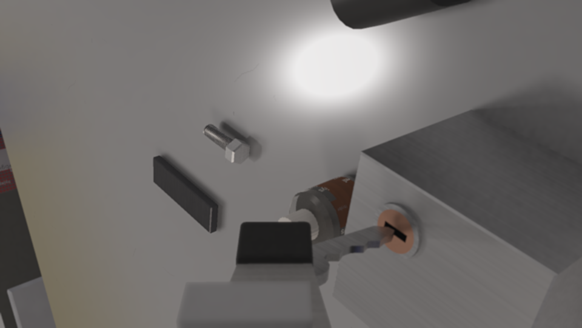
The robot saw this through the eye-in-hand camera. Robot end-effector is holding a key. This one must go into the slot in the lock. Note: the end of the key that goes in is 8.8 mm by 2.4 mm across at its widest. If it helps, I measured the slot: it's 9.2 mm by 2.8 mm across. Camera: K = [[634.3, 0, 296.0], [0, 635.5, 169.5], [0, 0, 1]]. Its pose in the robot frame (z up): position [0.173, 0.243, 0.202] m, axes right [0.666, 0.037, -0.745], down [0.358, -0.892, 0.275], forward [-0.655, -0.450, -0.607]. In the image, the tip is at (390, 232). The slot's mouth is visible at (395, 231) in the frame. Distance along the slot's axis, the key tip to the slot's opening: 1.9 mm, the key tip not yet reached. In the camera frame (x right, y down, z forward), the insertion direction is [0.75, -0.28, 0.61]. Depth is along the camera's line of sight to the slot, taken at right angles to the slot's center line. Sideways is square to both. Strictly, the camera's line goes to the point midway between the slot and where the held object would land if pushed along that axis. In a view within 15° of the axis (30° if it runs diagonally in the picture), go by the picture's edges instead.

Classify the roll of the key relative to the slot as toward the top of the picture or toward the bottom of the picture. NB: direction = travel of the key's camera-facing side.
up
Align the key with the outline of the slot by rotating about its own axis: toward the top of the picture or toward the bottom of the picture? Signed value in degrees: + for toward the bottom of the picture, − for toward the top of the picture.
10
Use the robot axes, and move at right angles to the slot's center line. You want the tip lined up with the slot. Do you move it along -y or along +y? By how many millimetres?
-y, 0.4 mm
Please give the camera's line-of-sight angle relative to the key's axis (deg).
42°
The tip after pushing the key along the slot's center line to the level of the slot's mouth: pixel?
(394, 230)
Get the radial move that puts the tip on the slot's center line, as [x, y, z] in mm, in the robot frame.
[0.3, -0.4, 0.0]
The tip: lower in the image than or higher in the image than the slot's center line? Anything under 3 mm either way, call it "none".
none
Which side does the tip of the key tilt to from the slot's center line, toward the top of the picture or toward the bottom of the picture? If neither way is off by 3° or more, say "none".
down
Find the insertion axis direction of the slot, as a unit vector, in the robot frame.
[0.00, 0.00, -1.00]
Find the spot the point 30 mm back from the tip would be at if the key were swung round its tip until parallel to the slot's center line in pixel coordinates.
(321, 267)
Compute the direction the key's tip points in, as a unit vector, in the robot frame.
[0.01, -0.14, -0.99]
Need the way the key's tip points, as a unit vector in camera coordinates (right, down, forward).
[0.74, -0.15, 0.65]
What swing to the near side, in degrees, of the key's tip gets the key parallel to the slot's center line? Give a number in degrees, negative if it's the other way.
5
